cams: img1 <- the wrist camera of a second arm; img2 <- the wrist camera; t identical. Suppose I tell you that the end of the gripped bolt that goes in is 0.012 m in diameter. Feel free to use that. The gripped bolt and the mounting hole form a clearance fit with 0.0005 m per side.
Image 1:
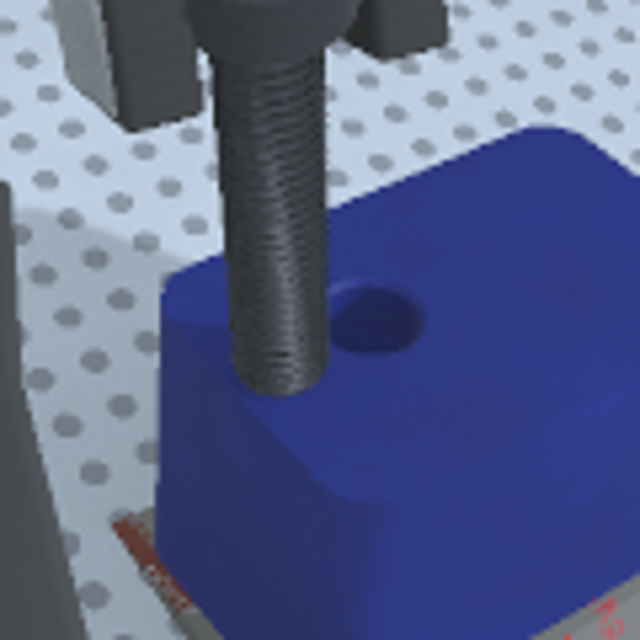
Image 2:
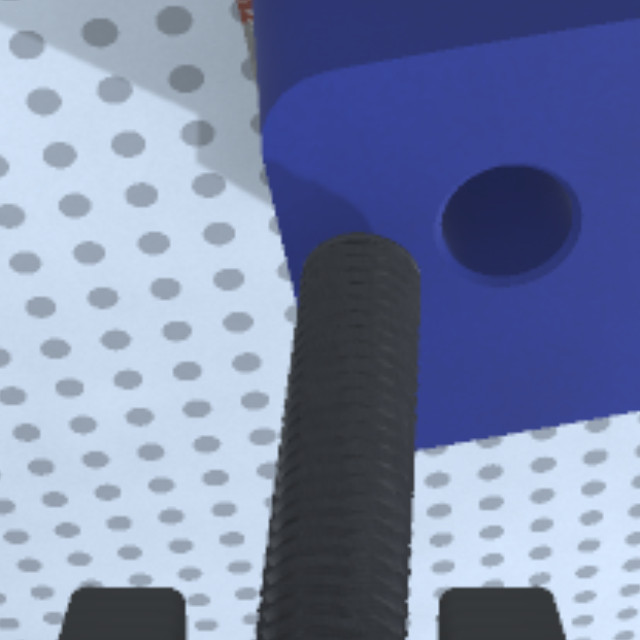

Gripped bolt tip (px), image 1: (280, 360)
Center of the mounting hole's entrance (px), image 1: (369, 315)
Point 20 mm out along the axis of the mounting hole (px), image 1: (384, 192)
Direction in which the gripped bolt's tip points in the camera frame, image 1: [0.10, 0.77, 0.63]
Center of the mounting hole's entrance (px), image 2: (508, 226)
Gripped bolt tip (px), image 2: (361, 276)
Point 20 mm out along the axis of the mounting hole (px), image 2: (546, 353)
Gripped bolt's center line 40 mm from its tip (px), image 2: (333, 610)
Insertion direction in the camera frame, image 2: [-0.06, -0.64, 0.77]
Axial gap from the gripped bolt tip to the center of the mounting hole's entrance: 1.4 mm
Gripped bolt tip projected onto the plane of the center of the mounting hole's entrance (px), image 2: (360, 268)
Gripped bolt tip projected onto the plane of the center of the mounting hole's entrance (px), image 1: (280, 368)
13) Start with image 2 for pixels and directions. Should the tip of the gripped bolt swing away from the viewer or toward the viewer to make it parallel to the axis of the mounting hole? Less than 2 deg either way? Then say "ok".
Away
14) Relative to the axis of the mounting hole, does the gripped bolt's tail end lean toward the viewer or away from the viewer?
Away
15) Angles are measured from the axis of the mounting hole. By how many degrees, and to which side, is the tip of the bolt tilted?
9° to the right
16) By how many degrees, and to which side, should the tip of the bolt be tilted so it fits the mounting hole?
9° to the left
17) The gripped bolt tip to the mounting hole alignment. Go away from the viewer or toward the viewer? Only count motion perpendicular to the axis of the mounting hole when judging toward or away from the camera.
Toward
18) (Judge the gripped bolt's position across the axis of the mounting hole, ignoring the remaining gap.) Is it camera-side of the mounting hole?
No.
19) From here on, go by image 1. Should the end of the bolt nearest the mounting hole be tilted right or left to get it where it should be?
left
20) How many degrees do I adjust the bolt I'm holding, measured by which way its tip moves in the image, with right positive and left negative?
-4°
